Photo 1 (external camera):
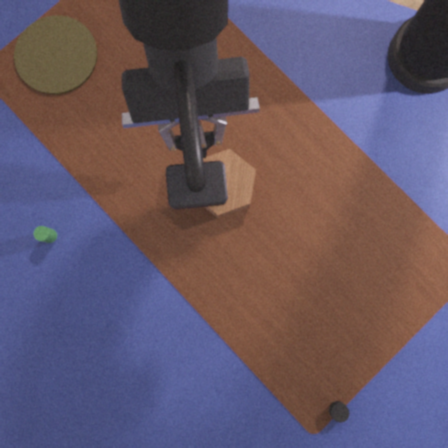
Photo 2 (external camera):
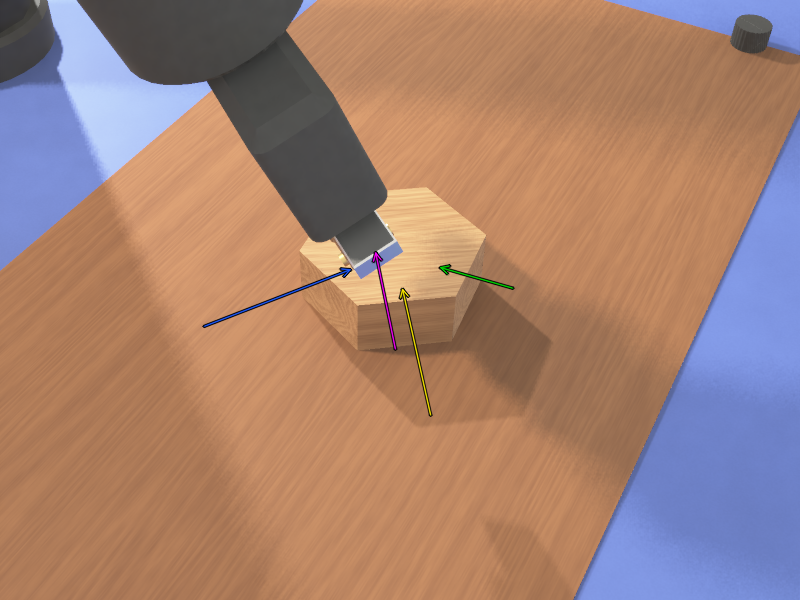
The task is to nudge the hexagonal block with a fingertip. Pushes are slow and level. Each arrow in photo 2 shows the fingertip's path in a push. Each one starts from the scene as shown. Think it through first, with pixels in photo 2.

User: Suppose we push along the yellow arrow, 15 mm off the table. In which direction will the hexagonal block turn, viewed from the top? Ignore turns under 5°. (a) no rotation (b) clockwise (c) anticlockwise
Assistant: Center of mass: [393, 265]
Path: [430, 415] to [402, 289]
Looking along the push, its line passes 1 mm right of the center of mass.
That leaves almost no lever to turn it.
Answer: a

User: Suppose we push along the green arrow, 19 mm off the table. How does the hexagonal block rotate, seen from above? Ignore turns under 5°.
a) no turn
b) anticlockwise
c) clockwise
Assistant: Center of mass: [393, 265]
Path: [512, 288] to [440, 267]
The line of the push goes through the center of mass.
That leaves almost no lever to turn it.
Answer: a
